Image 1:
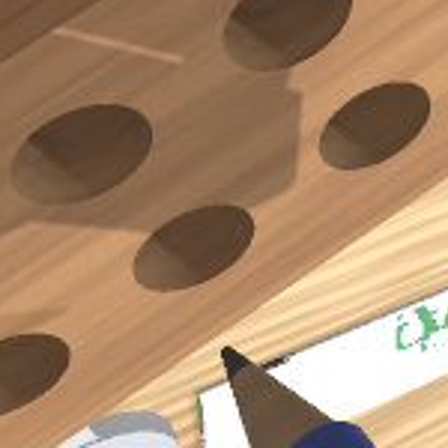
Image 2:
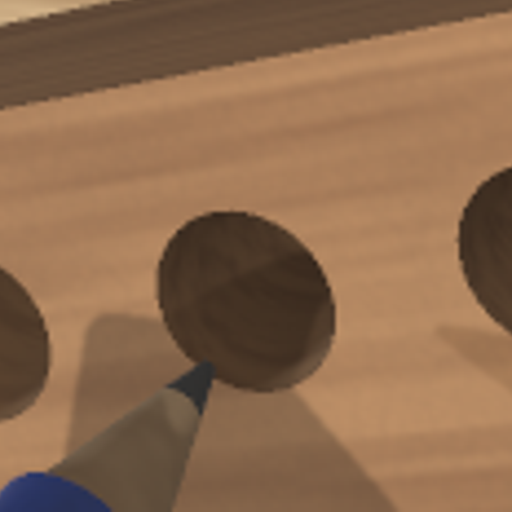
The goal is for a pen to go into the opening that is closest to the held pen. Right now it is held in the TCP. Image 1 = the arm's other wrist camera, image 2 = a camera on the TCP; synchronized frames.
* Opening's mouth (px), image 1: (194, 248)
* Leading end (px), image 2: (208, 367)
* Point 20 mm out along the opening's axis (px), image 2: (151, 438)
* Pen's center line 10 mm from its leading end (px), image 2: (130, 476)
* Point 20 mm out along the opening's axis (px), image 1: (267, 442)

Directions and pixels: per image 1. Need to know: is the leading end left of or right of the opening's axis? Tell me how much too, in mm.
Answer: 1 mm left
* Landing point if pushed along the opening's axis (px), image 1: (189, 252)
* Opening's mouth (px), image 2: (244, 301)
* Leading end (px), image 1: (225, 350)
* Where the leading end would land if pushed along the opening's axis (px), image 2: (253, 299)
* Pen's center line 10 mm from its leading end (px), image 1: (278, 423)

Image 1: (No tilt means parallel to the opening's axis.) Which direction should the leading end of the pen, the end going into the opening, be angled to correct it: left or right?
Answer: right

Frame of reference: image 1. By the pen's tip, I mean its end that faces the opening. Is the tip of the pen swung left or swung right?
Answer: It's swung left.

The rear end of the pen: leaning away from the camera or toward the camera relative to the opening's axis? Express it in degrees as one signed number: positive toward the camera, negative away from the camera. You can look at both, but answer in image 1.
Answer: 14.4

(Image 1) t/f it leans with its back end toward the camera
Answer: true
